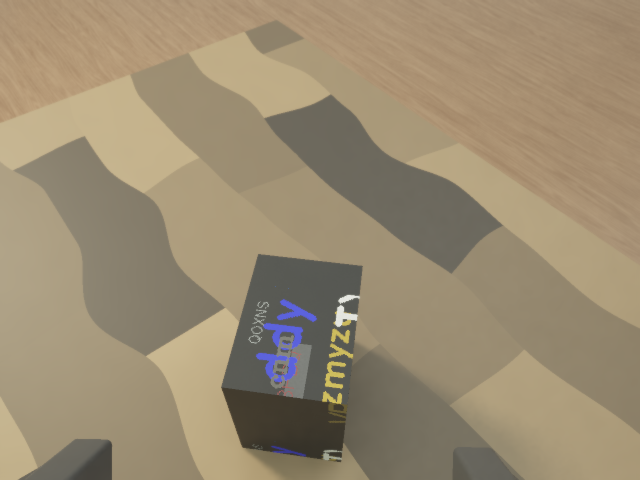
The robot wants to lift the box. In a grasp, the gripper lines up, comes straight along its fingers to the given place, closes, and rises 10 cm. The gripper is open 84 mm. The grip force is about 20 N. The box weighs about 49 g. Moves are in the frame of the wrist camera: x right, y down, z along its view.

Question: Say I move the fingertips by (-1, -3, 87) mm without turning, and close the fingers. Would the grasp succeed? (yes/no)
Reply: yes

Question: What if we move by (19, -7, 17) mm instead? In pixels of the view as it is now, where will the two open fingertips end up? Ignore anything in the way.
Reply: (203, 411) and (503, 418)

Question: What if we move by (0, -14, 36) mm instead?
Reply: (158, 369) and (422, 375)
